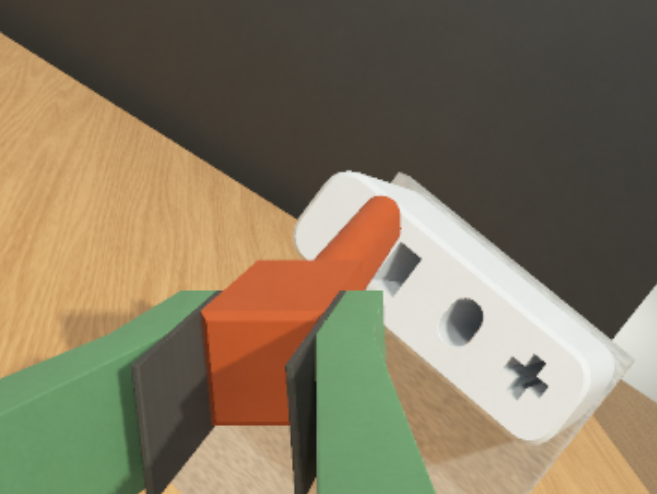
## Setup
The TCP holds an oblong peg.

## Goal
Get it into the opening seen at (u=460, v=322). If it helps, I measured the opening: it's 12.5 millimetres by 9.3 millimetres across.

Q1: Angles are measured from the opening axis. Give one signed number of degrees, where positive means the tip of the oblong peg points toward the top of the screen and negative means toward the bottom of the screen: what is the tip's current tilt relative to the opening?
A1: 16.1
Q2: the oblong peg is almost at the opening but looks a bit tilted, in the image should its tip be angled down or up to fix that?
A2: its tip should be angled down.
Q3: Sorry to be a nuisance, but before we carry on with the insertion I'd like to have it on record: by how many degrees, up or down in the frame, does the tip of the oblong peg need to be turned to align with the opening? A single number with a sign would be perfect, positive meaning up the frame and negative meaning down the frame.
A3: -16.1°
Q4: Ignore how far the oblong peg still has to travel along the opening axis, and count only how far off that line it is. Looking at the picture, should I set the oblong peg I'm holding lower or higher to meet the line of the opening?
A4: lower
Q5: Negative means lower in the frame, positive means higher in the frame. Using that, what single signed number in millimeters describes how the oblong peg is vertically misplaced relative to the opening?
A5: +21.5 mm
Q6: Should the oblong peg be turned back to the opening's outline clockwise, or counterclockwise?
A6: clockwise
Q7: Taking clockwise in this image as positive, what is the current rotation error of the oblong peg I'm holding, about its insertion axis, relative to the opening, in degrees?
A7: -37.0°
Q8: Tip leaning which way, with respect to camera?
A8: Away from the camera.
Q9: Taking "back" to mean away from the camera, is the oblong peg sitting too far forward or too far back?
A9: too far back
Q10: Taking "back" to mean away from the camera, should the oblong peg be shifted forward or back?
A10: forward
